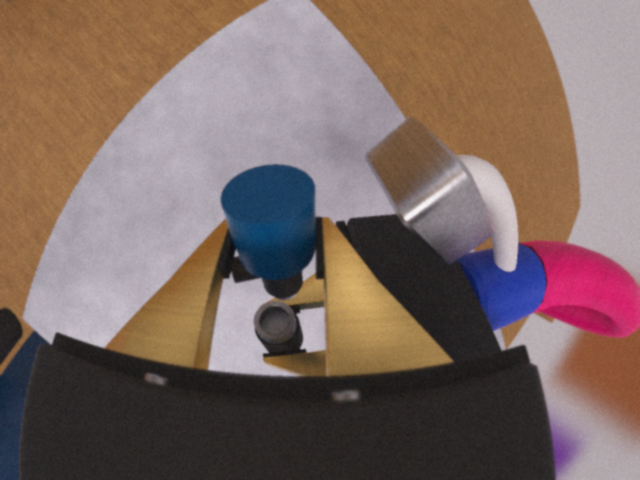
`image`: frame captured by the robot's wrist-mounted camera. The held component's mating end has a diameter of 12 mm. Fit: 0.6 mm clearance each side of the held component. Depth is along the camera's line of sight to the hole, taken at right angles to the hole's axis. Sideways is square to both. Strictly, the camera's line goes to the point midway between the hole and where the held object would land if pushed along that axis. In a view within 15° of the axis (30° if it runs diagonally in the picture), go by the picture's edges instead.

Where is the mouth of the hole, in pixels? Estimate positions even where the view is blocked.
x=273, y=319
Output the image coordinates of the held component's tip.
x=284, y=288
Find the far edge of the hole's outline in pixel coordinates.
x=269, y=306
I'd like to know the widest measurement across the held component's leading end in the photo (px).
28 px
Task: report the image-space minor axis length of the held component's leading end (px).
24 px
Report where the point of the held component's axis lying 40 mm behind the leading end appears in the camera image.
x=271, y=216
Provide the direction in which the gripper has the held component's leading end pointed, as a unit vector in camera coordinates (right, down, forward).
[-0.01, 0.66, 0.75]
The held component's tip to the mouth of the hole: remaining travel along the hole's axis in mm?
12 mm
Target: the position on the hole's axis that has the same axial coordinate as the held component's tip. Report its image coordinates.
x=268, y=307
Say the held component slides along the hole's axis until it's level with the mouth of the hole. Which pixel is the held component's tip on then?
x=288, y=301
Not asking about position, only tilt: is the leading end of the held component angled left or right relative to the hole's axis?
Left
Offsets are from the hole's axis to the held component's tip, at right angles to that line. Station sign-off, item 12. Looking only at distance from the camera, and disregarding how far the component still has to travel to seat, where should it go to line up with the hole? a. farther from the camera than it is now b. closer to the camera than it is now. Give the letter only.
b
